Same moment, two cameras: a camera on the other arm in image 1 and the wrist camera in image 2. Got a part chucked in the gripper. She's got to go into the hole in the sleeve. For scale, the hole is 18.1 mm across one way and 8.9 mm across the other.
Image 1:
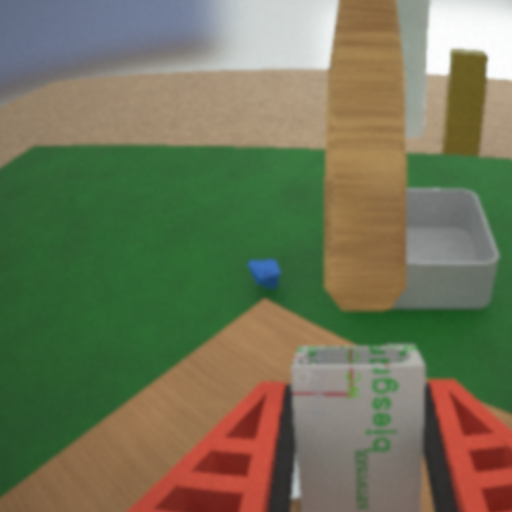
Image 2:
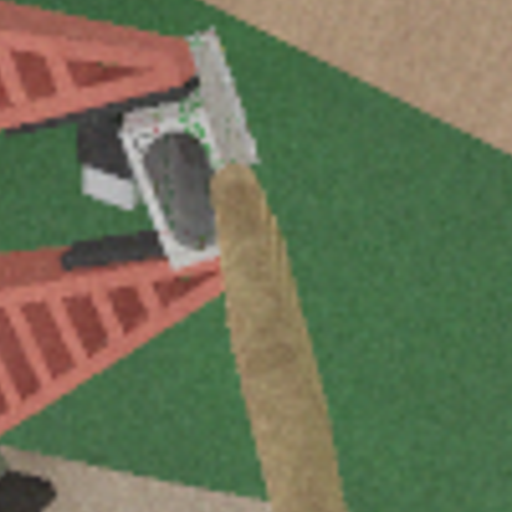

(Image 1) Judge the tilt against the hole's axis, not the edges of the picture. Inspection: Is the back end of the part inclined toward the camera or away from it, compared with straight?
The back end is inclined 3° away from the camera.
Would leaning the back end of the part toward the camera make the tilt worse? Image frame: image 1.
No
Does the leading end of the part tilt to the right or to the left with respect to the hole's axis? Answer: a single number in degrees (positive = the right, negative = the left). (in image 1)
0
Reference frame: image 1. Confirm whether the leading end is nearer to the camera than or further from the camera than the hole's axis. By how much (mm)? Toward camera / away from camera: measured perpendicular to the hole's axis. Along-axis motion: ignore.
7.8 mm further
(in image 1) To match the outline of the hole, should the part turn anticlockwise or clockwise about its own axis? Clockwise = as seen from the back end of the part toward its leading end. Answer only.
Clockwise
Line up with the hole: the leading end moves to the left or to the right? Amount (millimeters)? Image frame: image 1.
1.6 mm left
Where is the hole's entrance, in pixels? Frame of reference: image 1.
(357, 356)
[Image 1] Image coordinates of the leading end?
(366, 308)
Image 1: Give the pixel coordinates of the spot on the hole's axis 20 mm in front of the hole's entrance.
(356, 238)
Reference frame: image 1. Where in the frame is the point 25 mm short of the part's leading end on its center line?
(365, 172)
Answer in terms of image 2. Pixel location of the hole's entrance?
(187, 191)
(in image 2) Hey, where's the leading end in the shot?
(245, 204)
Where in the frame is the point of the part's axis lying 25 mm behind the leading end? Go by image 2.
(262, 286)
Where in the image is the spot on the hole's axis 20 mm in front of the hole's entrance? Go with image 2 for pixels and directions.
(182, 253)
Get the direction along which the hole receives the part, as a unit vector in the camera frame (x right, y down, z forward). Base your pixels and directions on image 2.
[-0.11, -0.30, 0.95]
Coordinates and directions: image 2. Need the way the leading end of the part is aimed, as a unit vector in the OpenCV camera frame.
[-0.16, -0.28, 0.95]
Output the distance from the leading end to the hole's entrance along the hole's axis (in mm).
6.6
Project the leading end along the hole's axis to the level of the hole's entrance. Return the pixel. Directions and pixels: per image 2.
(245, 186)
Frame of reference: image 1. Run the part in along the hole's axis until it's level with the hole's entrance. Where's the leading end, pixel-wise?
(366, 343)
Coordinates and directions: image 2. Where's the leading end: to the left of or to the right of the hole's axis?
Right
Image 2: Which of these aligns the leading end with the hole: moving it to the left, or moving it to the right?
Left
